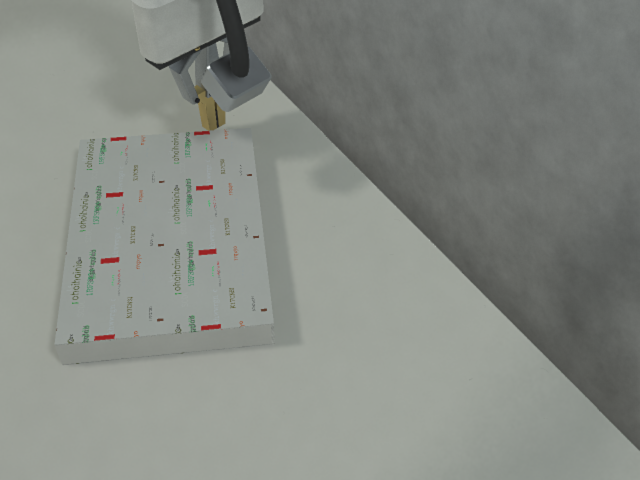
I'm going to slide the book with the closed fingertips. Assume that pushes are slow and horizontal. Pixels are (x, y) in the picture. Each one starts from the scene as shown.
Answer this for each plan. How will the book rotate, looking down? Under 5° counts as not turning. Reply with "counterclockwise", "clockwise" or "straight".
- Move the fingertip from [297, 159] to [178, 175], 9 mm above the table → counterclockwise
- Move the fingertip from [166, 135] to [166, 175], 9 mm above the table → straight
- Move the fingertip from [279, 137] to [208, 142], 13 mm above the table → counterclockwise
